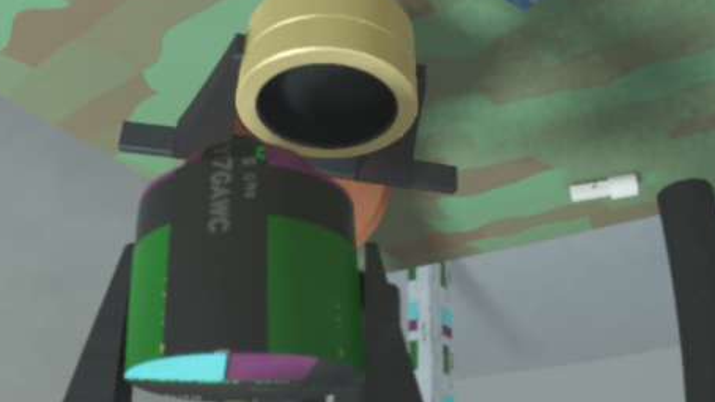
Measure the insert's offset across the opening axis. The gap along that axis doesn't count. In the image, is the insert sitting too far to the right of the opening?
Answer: No
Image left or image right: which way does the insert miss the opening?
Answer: Image left
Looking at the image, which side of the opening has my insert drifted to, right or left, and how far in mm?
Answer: Left, 16.8 mm
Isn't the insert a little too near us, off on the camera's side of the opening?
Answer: Yes
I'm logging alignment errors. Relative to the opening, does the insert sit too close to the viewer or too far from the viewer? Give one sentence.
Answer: It sits too close to the viewer.
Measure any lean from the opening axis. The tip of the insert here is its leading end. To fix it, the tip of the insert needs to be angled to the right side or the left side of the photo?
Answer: It needs to be angled to the right side.
